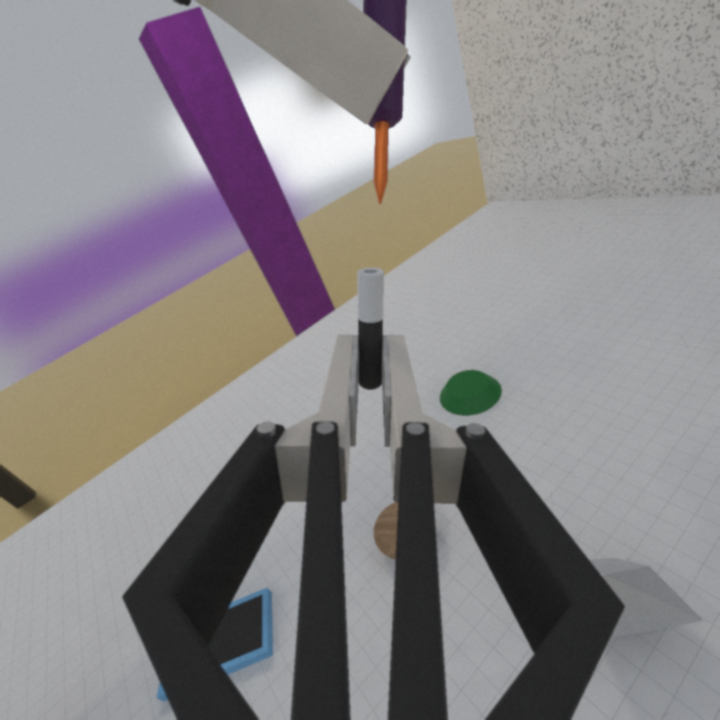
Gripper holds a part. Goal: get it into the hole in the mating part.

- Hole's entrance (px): (370, 271)
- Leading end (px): (380, 204)
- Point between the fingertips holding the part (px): (390, 88)
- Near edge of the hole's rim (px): (370, 273)
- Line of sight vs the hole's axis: 73°
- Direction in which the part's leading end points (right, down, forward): [-0.02, 0.98, 0.18]

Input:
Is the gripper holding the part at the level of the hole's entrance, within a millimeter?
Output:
No
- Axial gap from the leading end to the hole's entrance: 22 mm
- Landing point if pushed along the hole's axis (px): (379, 272)

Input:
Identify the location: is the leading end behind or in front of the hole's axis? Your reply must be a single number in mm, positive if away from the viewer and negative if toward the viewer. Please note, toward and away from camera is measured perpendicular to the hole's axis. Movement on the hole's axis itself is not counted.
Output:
-2

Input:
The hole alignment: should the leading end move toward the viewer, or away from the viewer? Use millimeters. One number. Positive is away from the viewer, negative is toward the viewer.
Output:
2

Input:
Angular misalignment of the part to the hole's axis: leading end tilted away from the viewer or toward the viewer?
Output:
Toward

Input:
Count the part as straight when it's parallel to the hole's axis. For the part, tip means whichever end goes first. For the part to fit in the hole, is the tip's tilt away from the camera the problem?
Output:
No

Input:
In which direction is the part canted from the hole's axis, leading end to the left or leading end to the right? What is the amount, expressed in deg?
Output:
Left, 1°
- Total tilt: 19°
